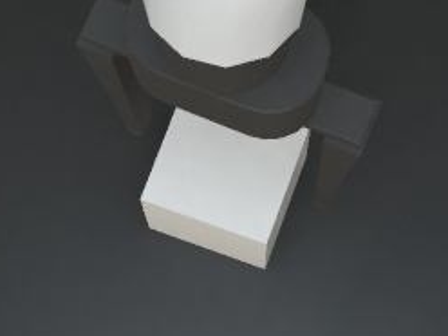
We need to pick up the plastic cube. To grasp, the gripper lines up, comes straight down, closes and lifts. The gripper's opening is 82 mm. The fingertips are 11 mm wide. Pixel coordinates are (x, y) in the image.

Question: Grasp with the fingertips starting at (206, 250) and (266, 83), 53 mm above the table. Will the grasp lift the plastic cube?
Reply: Yes.
